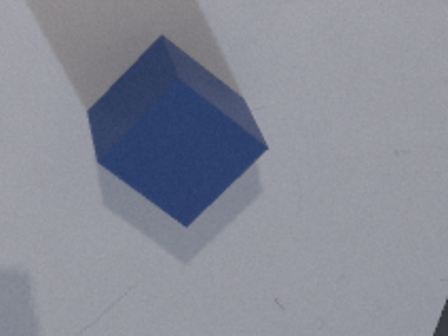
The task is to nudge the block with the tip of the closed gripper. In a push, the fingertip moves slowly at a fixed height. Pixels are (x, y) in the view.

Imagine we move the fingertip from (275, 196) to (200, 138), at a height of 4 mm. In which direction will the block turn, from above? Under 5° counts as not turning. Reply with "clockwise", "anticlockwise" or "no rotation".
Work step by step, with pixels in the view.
In the view, it goes mostly left.
The center of mass is at (173, 129). Projected to the push's height, it's at (169, 115).
The push's line passes through the center of mass.
Pushing left, through the center of mass, slides it with almost no turn.
Answer: no rotation
